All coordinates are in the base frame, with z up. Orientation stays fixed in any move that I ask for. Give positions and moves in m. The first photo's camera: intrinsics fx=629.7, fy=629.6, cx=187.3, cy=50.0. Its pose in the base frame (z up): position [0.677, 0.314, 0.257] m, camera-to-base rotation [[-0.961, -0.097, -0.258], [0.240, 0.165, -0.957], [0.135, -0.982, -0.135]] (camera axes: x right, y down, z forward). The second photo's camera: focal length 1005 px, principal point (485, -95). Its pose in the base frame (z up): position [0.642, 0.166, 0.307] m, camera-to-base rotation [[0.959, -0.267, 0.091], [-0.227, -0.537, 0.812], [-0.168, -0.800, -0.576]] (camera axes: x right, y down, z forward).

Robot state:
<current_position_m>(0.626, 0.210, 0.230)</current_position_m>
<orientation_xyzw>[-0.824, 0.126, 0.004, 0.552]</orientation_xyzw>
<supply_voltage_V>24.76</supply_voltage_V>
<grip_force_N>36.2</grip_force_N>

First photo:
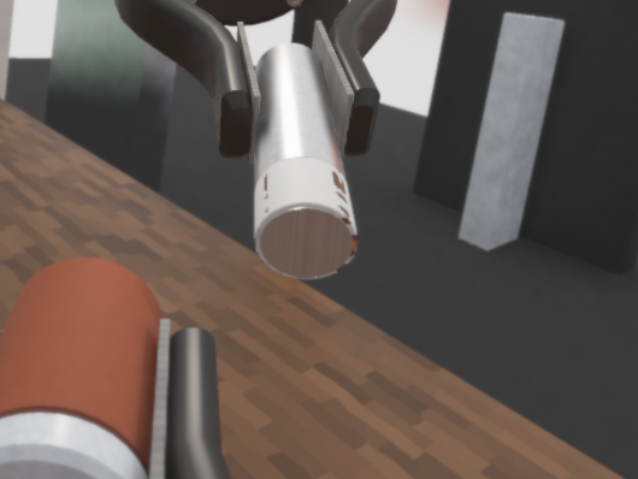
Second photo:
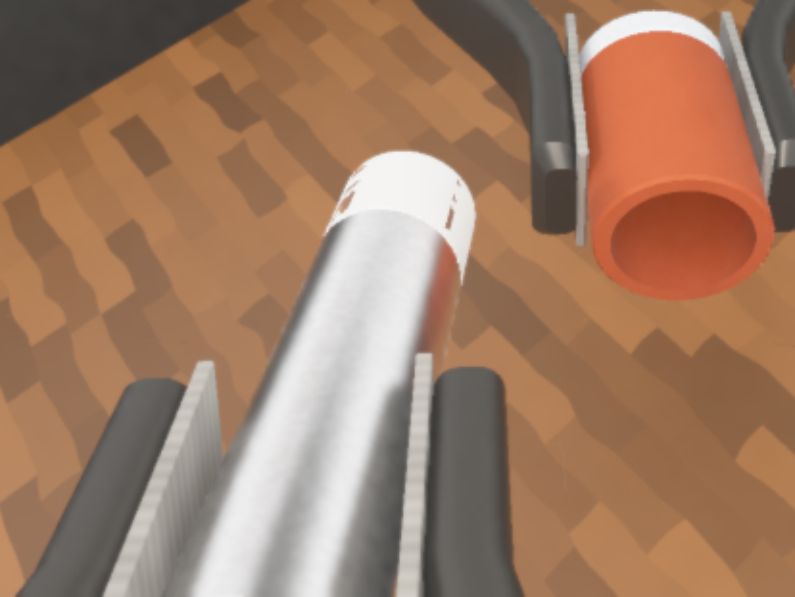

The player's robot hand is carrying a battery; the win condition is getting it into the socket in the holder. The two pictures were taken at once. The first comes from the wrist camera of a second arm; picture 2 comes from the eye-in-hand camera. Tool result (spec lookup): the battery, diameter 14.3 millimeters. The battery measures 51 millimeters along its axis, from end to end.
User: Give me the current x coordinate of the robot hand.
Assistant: 0.626
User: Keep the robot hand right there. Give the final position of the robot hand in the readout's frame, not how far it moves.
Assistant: (0.626, 0.210, 0.230)
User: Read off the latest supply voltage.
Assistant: 24.76 V
